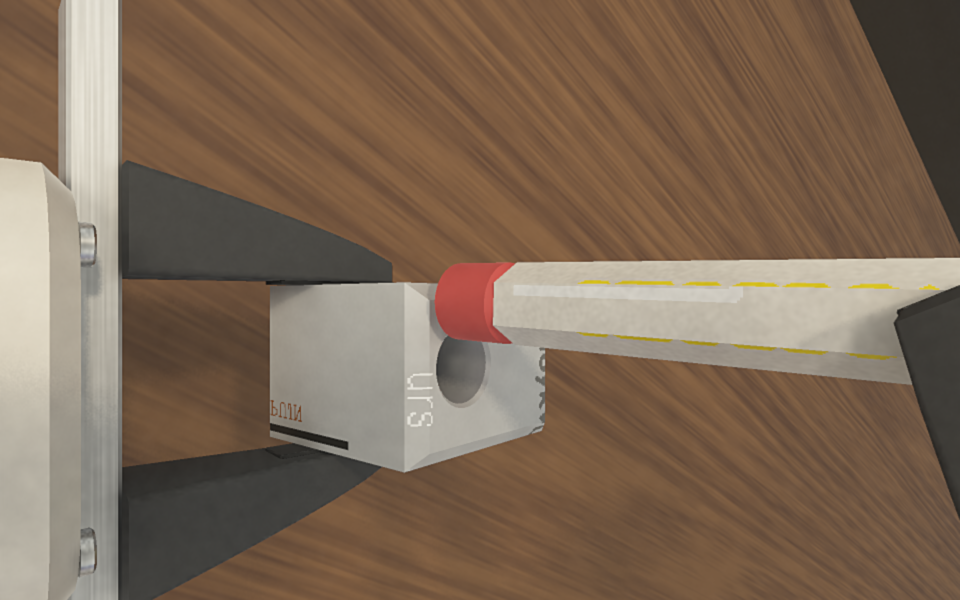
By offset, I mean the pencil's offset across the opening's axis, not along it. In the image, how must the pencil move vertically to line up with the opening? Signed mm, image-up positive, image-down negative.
-9.5 mm

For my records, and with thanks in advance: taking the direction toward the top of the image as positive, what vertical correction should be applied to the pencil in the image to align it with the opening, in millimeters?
-9.5 mm

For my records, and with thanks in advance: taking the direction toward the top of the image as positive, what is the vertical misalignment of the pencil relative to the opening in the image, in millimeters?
+9.5 mm

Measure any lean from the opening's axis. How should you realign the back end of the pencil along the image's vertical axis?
Tilt it up

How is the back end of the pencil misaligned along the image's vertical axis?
Tilted down

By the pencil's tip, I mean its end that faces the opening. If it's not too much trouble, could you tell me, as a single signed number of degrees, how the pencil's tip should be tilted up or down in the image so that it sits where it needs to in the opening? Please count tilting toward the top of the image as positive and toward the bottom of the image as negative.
-2°

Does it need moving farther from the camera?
Yes.

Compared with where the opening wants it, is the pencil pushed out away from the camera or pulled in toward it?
Pulled in
